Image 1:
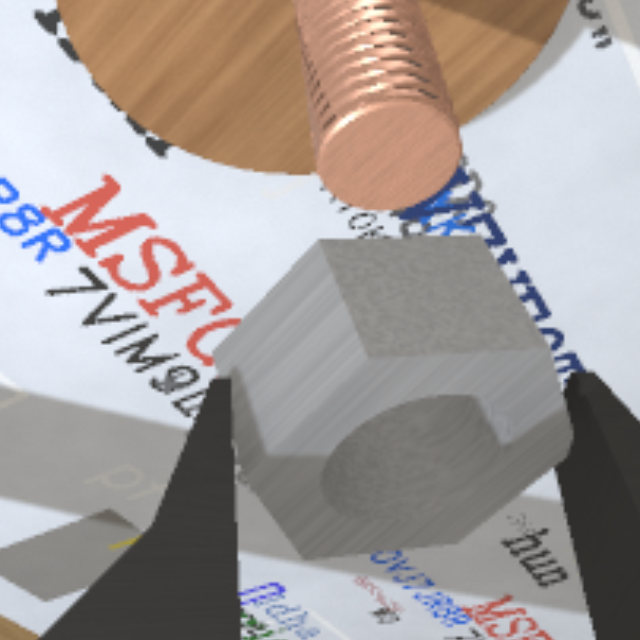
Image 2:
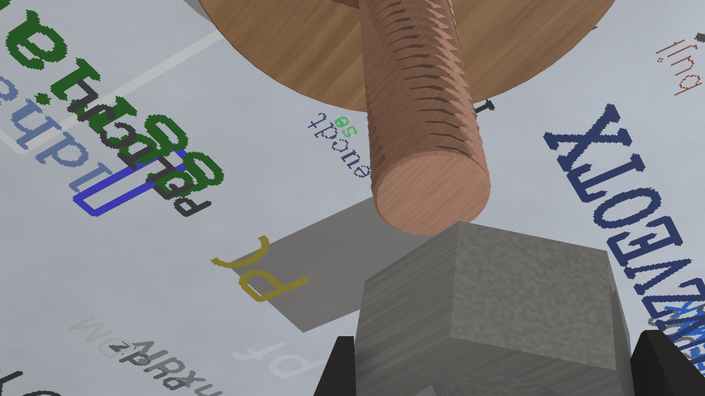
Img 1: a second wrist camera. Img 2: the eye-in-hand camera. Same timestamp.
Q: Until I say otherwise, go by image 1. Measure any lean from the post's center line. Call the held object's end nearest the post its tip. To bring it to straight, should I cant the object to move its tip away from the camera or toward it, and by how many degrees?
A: Tip toward the camera, 2°
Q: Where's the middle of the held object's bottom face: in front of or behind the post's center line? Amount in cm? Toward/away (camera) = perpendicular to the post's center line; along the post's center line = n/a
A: Behind, 0.36 cm
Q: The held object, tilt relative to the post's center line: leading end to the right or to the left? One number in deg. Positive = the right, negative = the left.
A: -11
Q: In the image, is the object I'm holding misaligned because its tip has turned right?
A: No
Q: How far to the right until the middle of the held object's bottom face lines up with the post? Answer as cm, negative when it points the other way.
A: +0.84
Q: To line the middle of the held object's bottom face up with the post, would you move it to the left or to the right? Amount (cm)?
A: Right, 0.84 cm
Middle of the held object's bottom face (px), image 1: [367, 342]
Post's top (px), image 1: [390, 161]
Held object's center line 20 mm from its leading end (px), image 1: [416, 459]
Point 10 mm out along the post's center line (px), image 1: [399, 204]
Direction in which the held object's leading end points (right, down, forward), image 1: [-0.20, -0.62, 0.76]
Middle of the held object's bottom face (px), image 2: [497, 306]
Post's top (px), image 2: [432, 197]
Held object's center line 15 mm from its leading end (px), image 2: [494, 387]
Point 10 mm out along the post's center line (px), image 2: [437, 234]
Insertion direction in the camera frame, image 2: [-0.03, -0.69, 0.72]
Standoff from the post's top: 3.18 cm
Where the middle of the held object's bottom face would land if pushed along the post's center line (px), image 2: [471, 176]
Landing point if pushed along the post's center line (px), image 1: [341, 187]
